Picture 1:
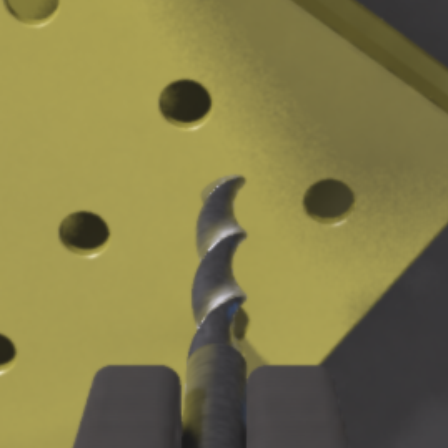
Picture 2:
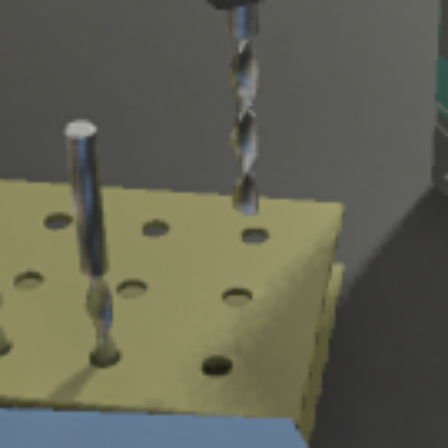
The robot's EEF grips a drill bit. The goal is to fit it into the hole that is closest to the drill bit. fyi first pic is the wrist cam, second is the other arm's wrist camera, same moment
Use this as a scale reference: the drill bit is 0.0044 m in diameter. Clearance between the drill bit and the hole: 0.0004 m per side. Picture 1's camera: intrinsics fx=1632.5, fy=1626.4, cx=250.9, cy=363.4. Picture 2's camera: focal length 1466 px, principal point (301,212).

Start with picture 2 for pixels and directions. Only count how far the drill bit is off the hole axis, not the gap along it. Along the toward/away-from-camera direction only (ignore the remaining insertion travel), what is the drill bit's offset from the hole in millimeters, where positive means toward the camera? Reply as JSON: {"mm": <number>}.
{"mm": 3.4}
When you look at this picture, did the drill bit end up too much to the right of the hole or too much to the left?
right
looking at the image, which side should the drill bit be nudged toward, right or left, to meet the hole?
left
